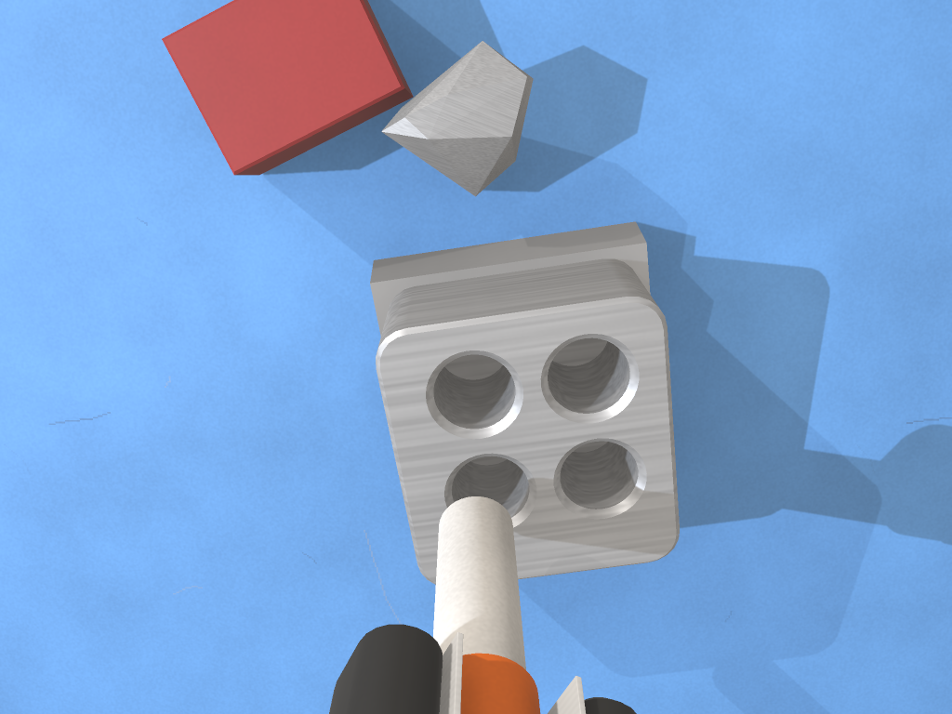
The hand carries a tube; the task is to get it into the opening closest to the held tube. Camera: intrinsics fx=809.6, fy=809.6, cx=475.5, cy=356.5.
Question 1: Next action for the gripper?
Shift the tube 3 mm right and 1 mm closer to the camera. Then slide it straight in.
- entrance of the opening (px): [490, 494]
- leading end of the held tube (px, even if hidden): [475, 525]
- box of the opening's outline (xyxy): [451, 459, 529, 527]
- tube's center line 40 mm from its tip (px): [478, 679]
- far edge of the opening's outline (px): [491, 527]
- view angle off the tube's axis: 35 deg
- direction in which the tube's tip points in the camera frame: [-0.01, -0.39, 0.92]
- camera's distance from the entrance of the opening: 16.8 cm
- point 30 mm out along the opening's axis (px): [496, 588]
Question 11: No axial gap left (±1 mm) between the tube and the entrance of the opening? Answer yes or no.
no
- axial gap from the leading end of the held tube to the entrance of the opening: 9 mm
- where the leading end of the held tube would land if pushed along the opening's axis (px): [475, 500]
